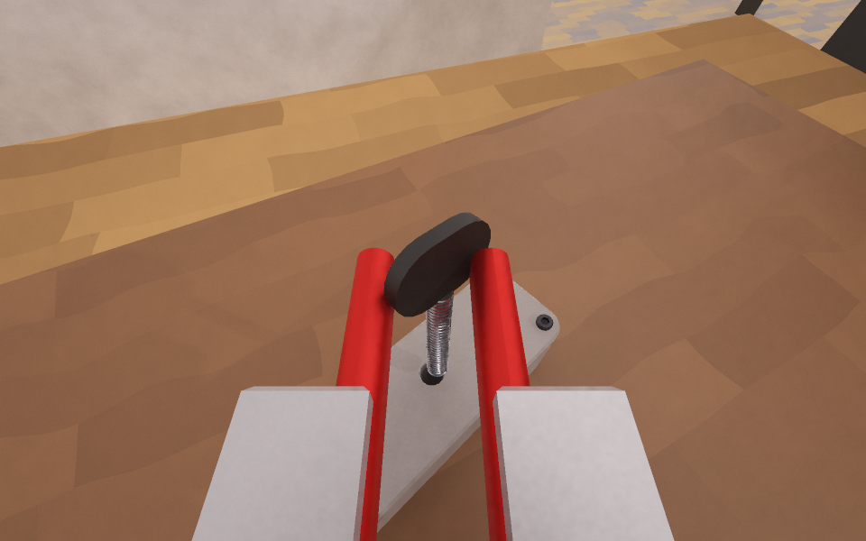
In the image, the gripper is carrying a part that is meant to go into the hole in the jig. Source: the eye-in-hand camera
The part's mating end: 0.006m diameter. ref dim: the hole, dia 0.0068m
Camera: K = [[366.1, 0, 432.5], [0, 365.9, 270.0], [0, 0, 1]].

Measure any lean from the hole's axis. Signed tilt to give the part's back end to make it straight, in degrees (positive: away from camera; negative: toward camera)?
-6.9°
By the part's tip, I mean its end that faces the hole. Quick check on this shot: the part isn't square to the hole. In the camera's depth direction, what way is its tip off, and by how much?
Toward the camera, 6.9°
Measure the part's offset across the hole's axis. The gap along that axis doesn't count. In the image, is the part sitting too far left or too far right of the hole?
Right
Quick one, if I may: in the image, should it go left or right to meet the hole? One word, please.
left
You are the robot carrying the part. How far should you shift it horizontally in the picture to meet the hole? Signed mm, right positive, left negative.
-1 mm
